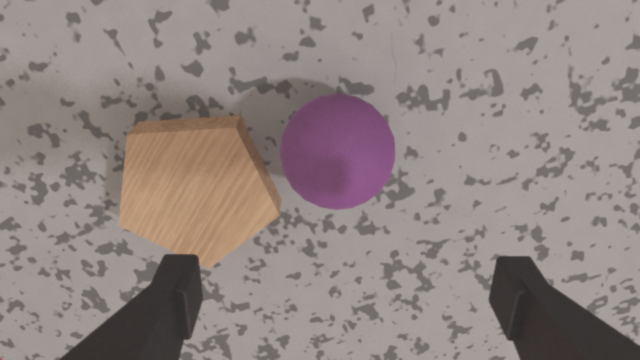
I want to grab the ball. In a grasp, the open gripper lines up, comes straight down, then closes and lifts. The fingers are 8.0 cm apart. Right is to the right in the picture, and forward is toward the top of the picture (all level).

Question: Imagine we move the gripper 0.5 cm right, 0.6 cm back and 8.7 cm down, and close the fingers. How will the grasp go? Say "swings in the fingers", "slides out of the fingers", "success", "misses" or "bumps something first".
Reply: success
